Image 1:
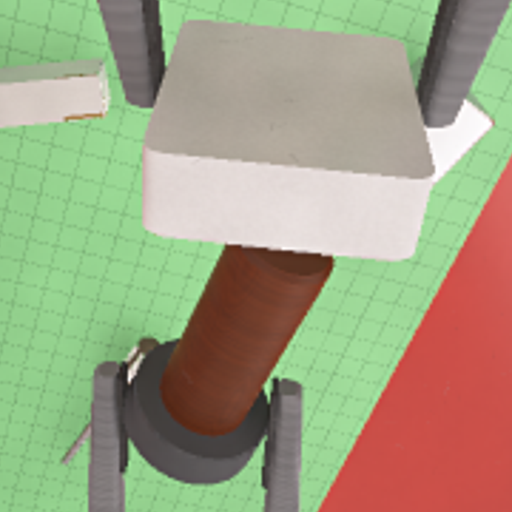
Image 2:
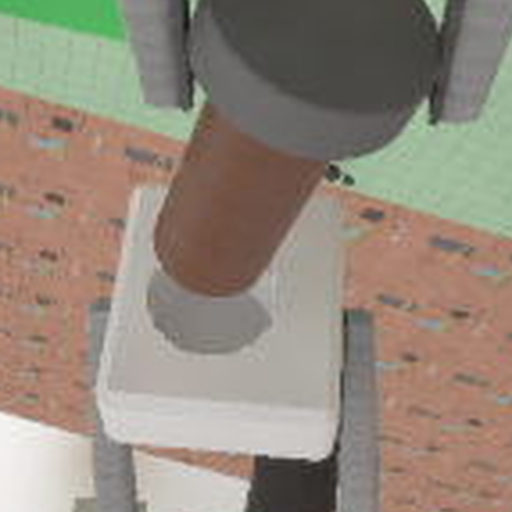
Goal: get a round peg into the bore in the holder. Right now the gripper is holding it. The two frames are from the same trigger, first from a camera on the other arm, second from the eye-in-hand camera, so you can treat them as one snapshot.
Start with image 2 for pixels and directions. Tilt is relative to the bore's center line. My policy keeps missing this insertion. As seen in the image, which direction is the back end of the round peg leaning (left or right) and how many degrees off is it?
Right, 16 degrees

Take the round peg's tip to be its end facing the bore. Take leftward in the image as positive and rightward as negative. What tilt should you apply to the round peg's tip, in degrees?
-16°

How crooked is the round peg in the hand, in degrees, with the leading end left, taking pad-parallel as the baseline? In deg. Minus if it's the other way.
17

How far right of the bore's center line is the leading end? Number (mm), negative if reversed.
-0.3
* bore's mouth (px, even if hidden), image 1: (293, 176)
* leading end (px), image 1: (287, 240)
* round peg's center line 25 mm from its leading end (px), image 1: (240, 326)
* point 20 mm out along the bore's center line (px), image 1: (282, 262)
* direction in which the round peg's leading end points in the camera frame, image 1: [0.34, -0.78, -0.53]
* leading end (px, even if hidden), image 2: (209, 247)
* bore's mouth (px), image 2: (213, 295)
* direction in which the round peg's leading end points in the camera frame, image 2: [-0.26, 0.57, 0.78]
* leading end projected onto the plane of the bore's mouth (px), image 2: (211, 292)
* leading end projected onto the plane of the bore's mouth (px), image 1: (296, 174)
